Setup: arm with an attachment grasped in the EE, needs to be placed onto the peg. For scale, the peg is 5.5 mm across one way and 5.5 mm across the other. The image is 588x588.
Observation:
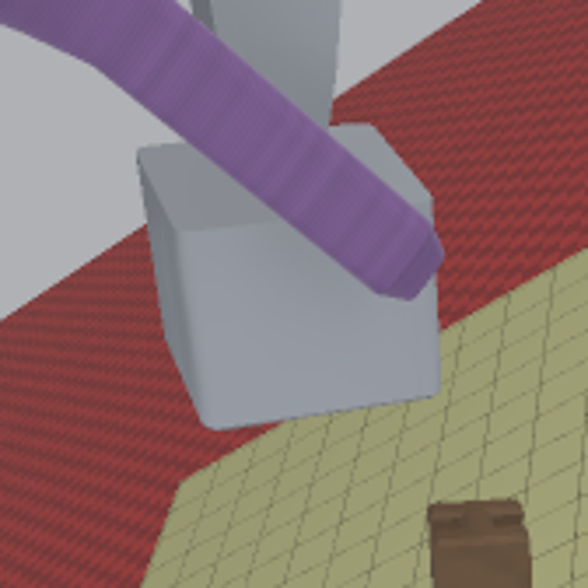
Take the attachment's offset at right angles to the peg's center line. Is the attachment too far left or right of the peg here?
left

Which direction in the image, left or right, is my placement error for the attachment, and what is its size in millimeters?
Left, 9.3 mm

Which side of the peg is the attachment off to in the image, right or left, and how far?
Left, 9.3 mm

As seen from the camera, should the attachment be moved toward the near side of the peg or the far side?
near

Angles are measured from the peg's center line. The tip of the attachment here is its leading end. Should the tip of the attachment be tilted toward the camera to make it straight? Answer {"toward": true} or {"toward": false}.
{"toward": true}

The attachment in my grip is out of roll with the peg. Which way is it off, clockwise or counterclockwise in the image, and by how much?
Counterclockwise, by 12°.

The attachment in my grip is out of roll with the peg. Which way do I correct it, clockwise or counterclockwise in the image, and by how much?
Clockwise, by 12°.

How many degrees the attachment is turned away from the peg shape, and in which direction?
12° counterclockwise
